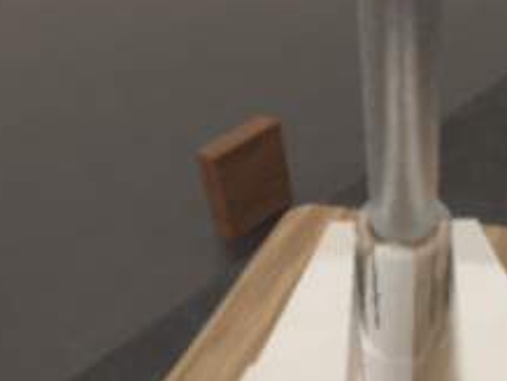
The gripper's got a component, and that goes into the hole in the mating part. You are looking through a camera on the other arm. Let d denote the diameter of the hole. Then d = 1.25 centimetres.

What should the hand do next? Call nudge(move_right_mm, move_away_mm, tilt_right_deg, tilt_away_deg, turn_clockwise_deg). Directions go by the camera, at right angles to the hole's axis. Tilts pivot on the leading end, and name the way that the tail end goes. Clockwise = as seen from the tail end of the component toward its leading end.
nudge(-0.1, -0.1, 0, 0, 0)
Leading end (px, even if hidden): [403, 222]
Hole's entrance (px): [403, 223]
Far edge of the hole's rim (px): [403, 200]
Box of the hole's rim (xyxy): [370, 200, 436, 247]
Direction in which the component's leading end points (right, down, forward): [0.02, 0.66, 0.75]
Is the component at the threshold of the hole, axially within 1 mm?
Yes
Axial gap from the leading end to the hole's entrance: 0.2 mm
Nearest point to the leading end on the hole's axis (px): [403, 222]
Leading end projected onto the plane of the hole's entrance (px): [403, 222]
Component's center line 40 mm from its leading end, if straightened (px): [401, 27]
